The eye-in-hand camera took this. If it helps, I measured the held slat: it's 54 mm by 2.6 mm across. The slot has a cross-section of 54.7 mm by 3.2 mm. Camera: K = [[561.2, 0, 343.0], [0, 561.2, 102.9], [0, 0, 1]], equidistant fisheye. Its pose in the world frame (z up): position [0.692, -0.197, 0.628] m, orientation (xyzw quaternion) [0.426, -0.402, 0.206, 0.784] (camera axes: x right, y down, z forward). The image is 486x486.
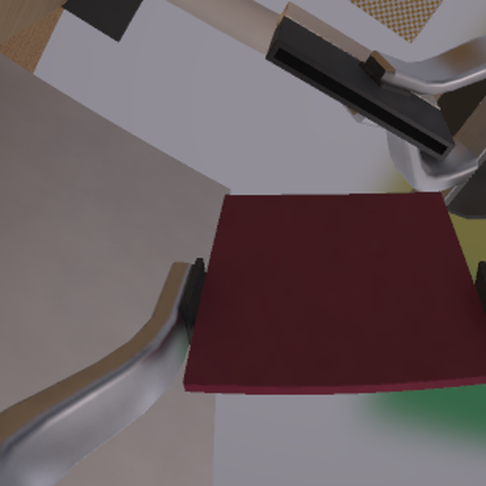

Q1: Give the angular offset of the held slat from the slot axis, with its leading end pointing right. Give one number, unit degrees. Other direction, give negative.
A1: -1.5
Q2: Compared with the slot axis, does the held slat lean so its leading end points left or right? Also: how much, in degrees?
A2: 1.5° left
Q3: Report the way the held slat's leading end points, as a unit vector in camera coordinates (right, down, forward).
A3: [-0.05, -0.40, 0.92]
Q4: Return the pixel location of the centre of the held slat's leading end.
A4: (333, 197)
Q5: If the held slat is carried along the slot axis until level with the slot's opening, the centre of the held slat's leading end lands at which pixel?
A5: (332, 159)
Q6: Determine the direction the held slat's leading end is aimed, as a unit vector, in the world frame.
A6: [-0.18, -0.98, 0.05]
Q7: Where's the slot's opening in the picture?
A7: (364, 104)
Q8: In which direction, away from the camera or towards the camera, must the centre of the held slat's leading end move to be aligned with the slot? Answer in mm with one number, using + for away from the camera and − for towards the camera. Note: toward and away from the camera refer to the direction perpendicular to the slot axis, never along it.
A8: -16.1
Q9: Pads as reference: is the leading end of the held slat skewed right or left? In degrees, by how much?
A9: 3.1° left
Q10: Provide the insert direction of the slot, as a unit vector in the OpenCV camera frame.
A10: [-0.02, -0.39, 0.92]
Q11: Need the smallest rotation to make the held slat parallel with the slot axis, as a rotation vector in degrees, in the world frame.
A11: [-2, 0, 0]
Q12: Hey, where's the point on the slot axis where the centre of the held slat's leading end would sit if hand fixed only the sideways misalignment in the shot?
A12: (369, 137)
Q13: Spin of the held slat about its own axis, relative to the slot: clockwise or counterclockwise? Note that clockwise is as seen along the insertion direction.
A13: counterclockwise
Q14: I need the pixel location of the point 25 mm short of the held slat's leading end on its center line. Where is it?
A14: (337, 262)
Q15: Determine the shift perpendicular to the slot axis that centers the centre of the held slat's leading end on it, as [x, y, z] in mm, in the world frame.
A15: [18.3, -3.4, -2.8]
